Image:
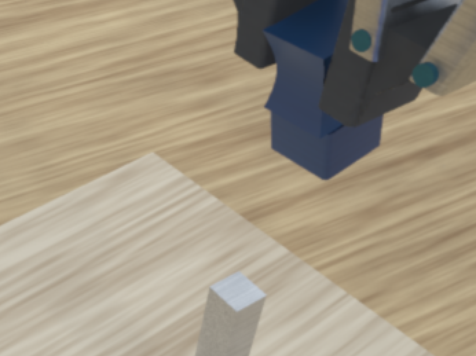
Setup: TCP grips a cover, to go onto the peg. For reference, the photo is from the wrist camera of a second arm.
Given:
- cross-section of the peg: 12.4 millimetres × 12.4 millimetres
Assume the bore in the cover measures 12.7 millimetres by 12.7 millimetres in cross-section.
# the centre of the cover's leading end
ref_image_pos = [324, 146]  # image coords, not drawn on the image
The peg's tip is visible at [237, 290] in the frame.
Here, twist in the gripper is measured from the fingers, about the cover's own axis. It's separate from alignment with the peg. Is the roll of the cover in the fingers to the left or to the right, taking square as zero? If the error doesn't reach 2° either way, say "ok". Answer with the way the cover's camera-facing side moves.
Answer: ok
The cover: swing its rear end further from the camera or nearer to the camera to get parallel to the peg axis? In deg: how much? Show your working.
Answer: If it were straight, the cover would be seen about 56° from end-on
It's seen about 51° from end-on
Its rear end leans 56 - 51 = 5° nearer to the camera, so its bottom points further from the camera
Answer: Further, 5°
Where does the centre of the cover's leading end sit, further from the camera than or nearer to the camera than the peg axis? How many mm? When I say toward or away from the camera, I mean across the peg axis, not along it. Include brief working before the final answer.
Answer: Bottom at [324, 146], peg at [237, 290]
Gap along the axis ≈ 58.8 mm
Pushed straight on, it lands at [276, 302]
Its miss has a component of 1.5 px nearer to the camera
Scale that way ≈ 2.31 px/mm
Offset = 1.5 / 2.31 = 0.6 mm
Answer: Nearer, 0.6 mm
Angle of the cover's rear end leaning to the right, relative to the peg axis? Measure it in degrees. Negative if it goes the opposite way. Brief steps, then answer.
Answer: Bottom at [324, 146]
30 mm back along its center line: [330, 42]
If it were straight, that would be at [357, 37]
The difference has a component of 25.8 px to the left
At about 4.59 px/mm, that's 25.8 / 4.59 = 5.6 mm
Its rear end leans asin(5.6 / 30) = 11° that way, so its bottom points to the right
Answer: -11
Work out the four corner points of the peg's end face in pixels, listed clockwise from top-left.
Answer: [209, 286], [239, 271], [266, 295], [236, 311]
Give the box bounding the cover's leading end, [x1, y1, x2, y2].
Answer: [268, 112, 382, 183]
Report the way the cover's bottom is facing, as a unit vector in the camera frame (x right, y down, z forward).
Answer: [0.18, 0.67, 0.72]
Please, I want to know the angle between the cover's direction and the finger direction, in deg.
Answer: 12°
